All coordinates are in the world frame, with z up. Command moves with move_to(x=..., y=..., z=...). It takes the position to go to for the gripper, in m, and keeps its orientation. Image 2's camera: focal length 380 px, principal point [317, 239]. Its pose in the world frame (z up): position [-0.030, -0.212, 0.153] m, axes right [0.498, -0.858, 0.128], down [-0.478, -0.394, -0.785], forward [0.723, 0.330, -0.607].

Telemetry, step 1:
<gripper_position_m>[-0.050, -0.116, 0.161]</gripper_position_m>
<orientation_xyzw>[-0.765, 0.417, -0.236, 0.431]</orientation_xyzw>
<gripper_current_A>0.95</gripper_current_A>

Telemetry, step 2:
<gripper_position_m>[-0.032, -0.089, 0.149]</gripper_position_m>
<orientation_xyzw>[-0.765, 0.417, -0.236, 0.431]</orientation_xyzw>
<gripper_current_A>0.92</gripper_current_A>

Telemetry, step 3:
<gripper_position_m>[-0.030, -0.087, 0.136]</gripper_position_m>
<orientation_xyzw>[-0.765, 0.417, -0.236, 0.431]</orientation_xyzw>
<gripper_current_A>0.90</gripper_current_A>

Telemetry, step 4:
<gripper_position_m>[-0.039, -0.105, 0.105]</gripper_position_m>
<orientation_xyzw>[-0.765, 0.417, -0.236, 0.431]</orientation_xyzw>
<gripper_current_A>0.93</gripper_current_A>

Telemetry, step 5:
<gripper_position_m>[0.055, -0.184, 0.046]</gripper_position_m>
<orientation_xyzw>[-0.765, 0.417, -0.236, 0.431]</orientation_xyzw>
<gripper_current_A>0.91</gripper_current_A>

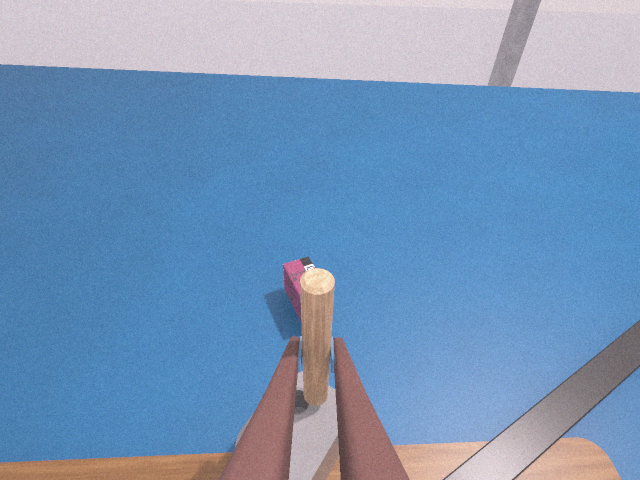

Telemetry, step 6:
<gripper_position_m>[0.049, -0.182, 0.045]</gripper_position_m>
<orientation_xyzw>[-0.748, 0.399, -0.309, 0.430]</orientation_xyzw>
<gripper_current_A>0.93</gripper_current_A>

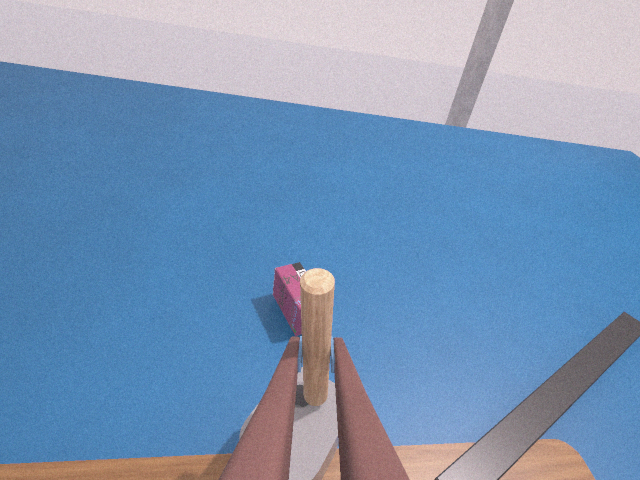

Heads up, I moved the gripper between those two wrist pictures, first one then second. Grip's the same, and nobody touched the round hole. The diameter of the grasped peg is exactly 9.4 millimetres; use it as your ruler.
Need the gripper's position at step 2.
[-0.032, -0.089, 0.149]
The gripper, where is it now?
[0.049, -0.182, 0.045]
